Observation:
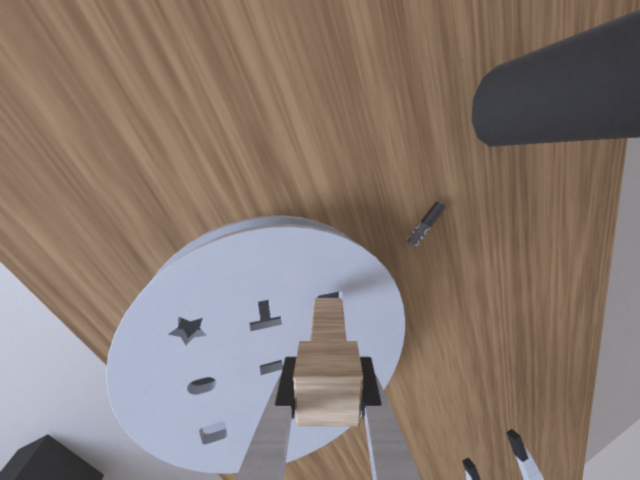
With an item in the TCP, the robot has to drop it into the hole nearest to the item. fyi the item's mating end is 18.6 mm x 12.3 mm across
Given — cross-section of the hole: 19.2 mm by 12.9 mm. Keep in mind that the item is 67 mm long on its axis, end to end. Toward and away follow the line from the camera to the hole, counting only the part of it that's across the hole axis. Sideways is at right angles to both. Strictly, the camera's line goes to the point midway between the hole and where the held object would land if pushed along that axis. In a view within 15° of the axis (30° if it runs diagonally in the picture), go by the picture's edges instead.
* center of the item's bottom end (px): x=328, y=306
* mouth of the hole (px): x=329, y=301
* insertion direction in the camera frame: [-0.31, -0.28, 0.91]
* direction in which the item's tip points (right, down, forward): [0.00, -0.31, 0.95]
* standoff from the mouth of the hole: 12.0 mm
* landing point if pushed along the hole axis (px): x=322, y=296
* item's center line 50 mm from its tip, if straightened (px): x=361, y=363
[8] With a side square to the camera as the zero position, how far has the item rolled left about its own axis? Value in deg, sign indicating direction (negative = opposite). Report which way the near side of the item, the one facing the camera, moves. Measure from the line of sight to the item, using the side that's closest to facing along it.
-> 0
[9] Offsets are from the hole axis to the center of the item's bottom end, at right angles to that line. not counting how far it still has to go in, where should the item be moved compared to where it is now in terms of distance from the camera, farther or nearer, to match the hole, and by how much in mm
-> farther, 6.3 mm
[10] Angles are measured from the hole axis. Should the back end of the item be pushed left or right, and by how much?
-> Right, 17°
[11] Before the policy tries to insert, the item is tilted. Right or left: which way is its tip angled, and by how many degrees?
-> Right, 17 degrees
